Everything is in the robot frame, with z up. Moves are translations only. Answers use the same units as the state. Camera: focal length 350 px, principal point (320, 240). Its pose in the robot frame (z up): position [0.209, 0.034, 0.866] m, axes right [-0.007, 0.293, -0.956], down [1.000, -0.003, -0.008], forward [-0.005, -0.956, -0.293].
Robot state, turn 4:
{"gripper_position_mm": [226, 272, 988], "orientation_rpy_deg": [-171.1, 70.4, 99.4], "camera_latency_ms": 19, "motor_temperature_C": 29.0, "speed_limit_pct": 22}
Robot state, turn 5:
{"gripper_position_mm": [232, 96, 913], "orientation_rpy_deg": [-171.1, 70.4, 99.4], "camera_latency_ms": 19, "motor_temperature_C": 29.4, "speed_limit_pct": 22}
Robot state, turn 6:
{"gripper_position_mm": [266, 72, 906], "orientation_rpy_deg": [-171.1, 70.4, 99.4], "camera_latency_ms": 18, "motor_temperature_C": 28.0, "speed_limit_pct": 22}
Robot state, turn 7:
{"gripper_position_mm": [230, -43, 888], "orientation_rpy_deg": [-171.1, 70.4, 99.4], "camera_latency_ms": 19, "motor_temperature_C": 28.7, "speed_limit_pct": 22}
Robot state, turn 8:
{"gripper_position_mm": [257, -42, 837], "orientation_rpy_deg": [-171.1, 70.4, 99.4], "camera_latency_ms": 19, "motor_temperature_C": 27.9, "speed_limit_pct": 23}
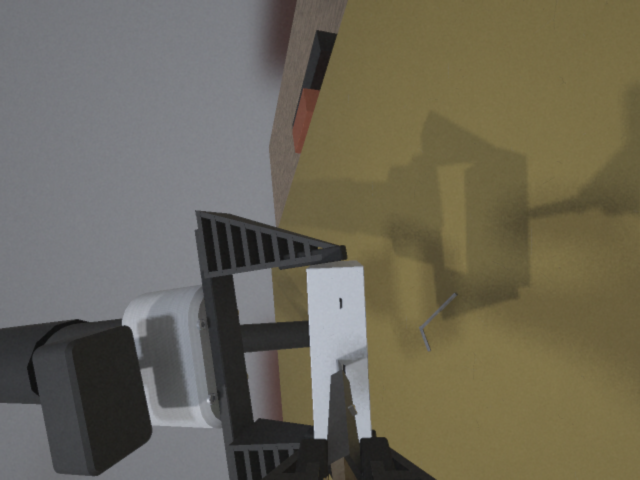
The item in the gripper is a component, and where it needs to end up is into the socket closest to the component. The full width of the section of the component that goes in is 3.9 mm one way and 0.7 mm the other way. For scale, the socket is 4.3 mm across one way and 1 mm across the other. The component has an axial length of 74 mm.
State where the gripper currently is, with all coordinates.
[257, -42, 837]

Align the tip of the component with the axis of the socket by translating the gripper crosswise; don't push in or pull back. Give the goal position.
[259, -41, 835]
